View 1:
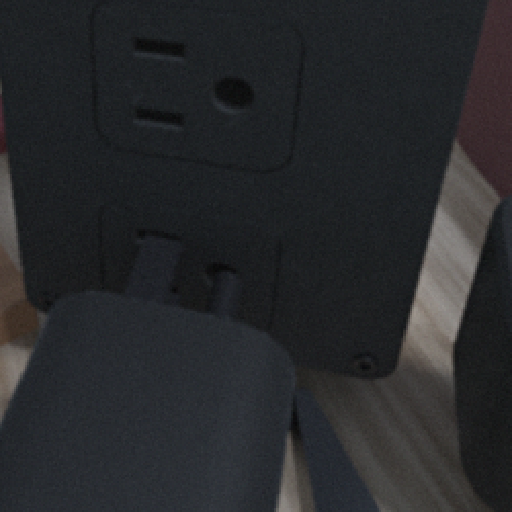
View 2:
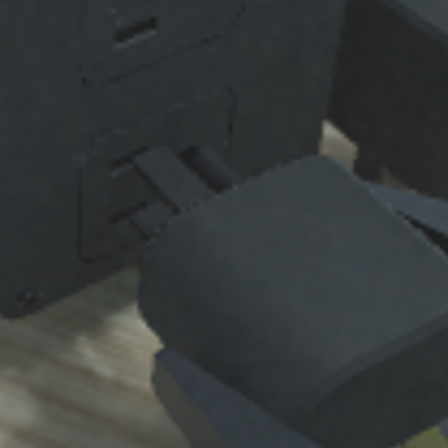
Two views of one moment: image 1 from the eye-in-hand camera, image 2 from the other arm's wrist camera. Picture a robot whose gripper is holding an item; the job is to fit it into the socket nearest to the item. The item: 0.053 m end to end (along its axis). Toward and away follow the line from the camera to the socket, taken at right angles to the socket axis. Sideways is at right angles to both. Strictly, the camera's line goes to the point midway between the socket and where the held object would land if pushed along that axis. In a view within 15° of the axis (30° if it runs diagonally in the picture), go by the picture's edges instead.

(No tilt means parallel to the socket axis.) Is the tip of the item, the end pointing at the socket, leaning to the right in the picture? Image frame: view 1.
Yes
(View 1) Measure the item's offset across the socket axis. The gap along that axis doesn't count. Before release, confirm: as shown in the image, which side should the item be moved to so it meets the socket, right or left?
Left
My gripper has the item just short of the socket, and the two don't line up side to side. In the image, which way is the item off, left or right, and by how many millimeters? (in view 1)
Right, 1 mm
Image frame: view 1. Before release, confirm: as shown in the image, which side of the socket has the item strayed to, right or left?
Right
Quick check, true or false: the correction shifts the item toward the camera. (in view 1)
False
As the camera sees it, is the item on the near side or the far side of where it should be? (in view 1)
the near side
